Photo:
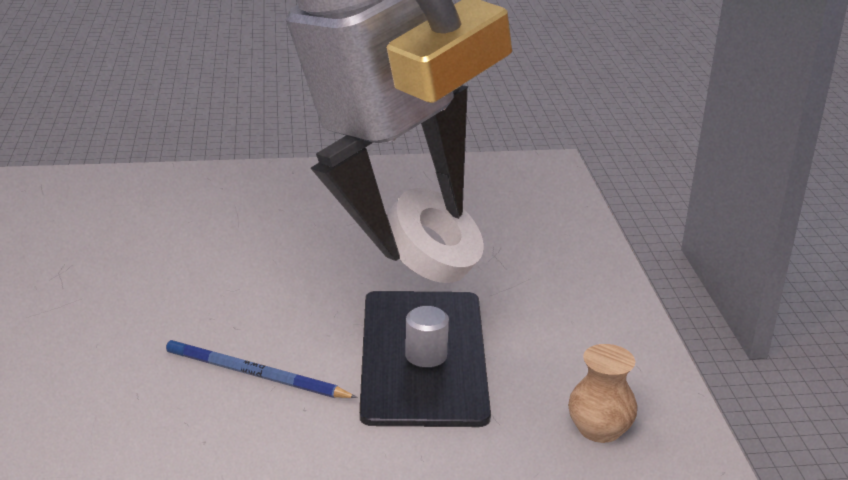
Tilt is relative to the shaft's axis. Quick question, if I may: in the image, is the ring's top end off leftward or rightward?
It is off 29° rightward.

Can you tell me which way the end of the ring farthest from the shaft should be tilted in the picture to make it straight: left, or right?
Left

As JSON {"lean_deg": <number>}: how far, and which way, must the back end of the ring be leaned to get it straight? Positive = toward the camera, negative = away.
{"lean_deg": -13}

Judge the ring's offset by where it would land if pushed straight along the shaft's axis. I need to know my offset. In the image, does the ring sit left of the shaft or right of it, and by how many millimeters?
Left of it, 1.5 mm

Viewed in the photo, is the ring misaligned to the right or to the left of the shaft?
Left

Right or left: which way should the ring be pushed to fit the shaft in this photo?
It should be pushed to the right.
